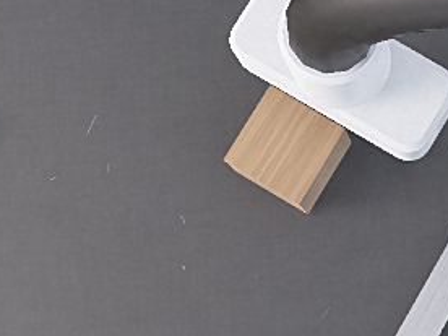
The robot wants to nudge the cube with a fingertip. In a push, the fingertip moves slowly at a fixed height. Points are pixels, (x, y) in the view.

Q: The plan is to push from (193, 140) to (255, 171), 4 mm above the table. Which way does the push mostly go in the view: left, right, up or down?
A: right

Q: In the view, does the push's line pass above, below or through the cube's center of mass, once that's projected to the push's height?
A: Below it

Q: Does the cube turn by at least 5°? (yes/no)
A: yes
